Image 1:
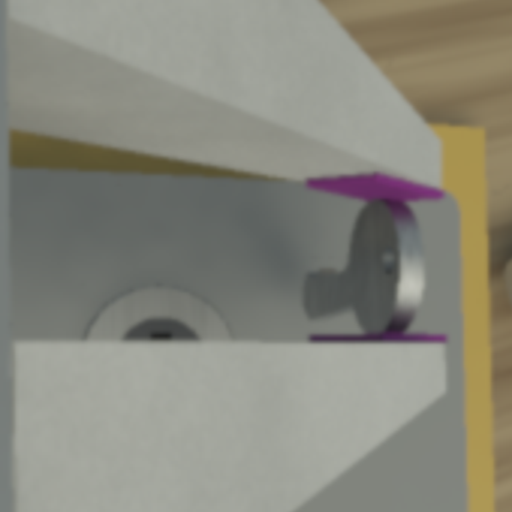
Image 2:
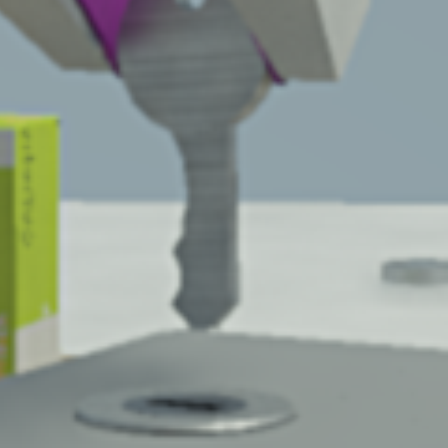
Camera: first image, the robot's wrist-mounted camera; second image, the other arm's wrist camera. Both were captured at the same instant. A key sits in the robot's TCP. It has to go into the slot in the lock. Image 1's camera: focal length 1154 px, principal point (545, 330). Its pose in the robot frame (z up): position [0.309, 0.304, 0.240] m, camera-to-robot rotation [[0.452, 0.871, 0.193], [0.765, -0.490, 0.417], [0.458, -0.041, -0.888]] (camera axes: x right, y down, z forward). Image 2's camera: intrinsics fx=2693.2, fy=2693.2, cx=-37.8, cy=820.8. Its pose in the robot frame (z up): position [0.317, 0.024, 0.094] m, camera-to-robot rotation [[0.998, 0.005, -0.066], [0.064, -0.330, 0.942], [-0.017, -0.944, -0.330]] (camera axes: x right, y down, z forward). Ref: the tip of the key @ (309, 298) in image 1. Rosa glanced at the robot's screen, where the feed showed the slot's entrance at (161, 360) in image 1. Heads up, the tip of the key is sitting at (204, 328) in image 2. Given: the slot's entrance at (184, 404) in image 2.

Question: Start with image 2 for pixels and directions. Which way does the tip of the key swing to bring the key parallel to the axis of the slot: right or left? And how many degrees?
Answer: 2 degrees left
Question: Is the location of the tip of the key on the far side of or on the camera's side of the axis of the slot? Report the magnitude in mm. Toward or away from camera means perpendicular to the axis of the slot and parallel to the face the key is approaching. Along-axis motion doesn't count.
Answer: 26.4 mm to the far side
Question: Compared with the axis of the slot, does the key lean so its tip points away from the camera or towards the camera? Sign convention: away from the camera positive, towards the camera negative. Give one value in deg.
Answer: -5
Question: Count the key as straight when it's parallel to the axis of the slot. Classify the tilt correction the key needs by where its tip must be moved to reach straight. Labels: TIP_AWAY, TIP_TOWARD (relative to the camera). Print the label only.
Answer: TIP_AWAY
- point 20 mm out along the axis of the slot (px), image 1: (182, 357)
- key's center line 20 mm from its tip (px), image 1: (351, 281)
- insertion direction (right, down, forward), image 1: [-0.46, 0.04, 0.89]
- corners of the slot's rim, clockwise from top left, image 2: (141, 404), (155, 399), (228, 405), (214, 410)
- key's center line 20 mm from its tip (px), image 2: (201, 162)
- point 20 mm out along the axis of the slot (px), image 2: (186, 228)
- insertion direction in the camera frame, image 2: [0.02, 0.94, 0.33]
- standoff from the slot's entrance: 4.6 mm
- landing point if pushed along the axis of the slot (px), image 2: (204, 365)
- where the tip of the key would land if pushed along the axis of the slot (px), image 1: (302, 300)
